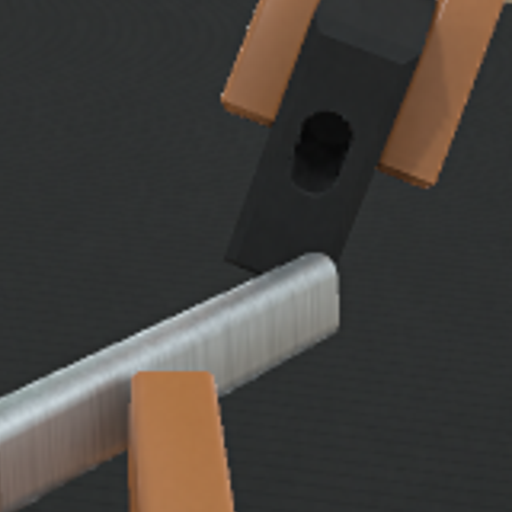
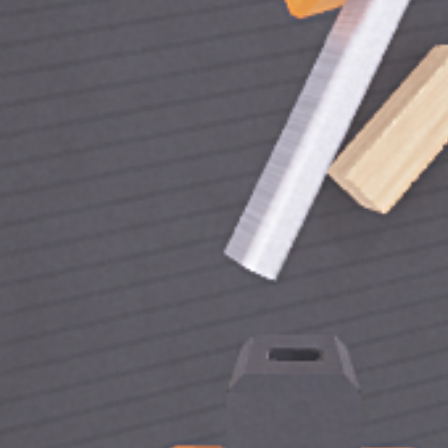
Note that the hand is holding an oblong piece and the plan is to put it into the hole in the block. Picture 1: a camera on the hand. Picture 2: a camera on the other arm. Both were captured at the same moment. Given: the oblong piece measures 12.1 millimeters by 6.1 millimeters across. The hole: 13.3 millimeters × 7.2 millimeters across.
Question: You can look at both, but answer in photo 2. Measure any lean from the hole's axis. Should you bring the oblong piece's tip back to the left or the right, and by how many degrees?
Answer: The right, 25°
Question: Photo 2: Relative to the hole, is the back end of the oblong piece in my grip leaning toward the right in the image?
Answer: Yes
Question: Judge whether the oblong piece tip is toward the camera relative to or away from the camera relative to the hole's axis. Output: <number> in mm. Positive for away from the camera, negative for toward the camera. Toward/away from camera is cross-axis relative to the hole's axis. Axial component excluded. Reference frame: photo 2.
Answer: +15.2
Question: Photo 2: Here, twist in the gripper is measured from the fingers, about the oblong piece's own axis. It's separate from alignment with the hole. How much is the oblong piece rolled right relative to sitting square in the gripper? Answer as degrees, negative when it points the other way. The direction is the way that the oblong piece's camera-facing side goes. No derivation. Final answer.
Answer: +7
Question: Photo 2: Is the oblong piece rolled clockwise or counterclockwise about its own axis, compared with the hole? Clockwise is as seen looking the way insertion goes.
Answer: Counterclockwise
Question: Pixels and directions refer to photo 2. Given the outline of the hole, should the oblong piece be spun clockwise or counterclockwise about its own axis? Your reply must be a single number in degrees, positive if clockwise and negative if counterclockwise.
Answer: +26
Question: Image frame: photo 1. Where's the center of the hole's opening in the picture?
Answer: (319, 153)
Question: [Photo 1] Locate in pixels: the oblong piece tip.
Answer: (319, 294)
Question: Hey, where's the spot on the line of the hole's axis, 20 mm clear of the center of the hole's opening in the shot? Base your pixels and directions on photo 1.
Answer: (296, 213)
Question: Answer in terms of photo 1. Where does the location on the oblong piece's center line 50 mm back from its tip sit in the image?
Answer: (81, 416)
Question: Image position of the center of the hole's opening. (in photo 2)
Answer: (295, 354)
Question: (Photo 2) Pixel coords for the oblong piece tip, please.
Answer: (249, 266)
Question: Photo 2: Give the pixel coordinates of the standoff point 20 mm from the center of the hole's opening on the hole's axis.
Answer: (296, 207)
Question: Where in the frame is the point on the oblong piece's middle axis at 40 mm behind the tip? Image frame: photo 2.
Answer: (364, 26)
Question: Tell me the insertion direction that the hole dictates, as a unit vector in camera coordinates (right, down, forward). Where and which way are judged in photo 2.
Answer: [-0.01, 1.00, -0.03]
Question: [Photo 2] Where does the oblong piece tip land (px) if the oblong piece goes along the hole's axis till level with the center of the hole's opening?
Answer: (248, 339)
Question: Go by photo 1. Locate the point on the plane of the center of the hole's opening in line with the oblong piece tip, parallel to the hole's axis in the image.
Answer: (331, 257)
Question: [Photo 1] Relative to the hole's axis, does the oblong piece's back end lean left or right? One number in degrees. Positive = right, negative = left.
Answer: -25
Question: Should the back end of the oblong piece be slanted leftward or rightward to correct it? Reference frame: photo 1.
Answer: It should be slanted rightward.
